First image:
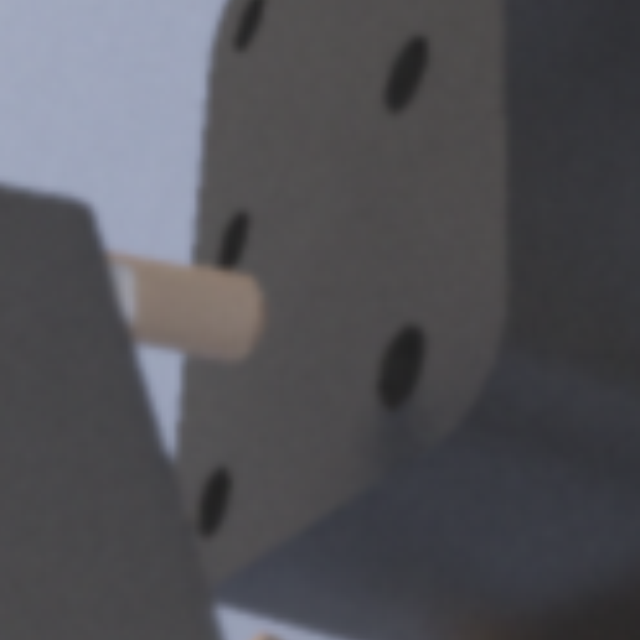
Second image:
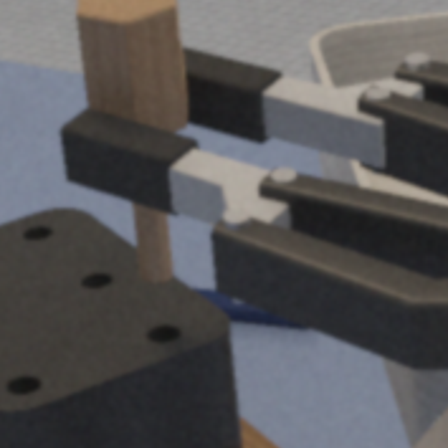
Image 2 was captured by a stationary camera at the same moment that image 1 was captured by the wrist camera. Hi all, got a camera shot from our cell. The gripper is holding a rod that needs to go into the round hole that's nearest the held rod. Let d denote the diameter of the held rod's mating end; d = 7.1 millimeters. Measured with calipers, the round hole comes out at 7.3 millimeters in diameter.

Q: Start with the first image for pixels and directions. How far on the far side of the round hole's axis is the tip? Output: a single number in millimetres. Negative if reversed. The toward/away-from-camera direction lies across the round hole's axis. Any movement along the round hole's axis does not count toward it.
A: 0.0

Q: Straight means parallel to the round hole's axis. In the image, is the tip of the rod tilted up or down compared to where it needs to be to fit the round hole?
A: up

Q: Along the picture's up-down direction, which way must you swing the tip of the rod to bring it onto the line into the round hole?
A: Downward

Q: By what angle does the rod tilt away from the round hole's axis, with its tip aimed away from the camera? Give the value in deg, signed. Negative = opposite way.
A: 1.2

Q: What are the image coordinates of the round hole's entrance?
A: (398, 367)

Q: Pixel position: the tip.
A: (252, 321)

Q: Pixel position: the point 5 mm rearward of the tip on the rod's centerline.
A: (195, 311)

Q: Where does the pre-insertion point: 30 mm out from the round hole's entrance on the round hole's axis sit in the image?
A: (62, 261)

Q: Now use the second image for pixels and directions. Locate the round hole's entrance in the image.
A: (164, 333)

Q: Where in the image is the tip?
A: (157, 277)

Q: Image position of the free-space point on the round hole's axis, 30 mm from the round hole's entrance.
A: (148, 205)

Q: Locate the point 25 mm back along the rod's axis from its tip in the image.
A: (146, 175)

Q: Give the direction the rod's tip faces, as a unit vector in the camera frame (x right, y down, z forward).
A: [0.13, 0.89, 0.45]

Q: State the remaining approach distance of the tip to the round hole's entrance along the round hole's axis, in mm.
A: 13.3 mm

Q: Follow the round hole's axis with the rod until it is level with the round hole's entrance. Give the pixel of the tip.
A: (164, 333)

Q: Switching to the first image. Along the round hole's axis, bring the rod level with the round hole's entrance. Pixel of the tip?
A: (398, 367)
